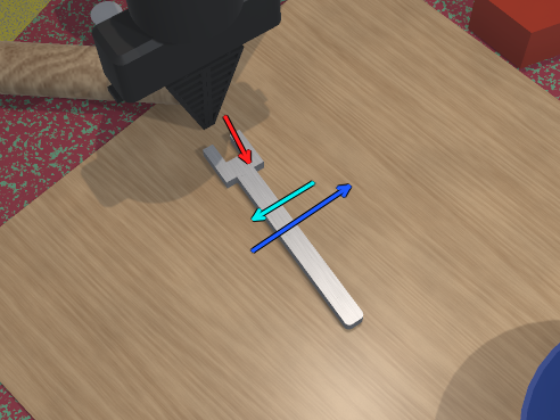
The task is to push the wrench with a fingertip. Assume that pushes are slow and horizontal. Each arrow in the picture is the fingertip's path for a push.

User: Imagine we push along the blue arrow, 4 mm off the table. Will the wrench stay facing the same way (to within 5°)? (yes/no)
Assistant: no
